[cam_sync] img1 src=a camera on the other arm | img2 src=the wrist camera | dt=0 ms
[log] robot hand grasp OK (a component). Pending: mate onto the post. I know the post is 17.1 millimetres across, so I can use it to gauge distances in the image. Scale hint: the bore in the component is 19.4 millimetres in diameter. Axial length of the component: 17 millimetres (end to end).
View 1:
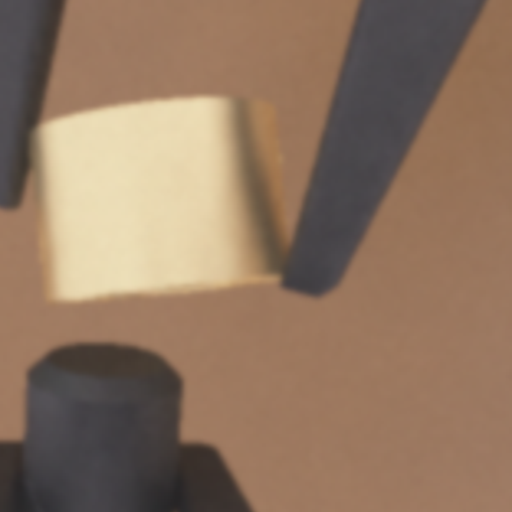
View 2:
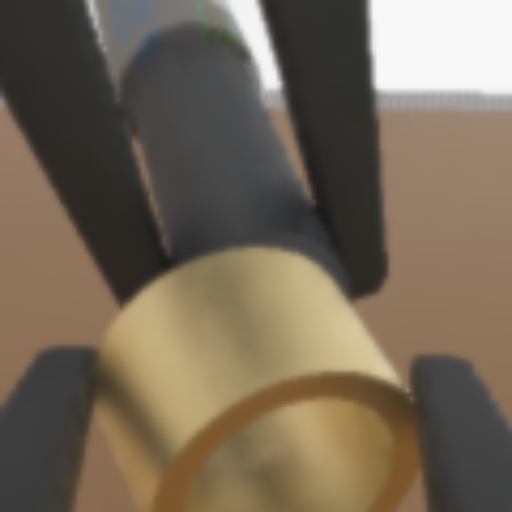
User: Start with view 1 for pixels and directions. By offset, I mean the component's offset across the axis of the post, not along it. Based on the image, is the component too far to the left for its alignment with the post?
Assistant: No
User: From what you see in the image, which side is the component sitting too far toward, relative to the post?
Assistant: The right
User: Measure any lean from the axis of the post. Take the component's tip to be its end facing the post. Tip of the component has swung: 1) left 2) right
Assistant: 2
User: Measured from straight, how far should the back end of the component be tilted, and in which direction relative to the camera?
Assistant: 15°, toward the camera
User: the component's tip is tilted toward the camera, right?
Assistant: yes
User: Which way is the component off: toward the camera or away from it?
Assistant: Toward the camera, 2 mm.
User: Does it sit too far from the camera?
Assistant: No.
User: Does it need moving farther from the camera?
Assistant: Yes.
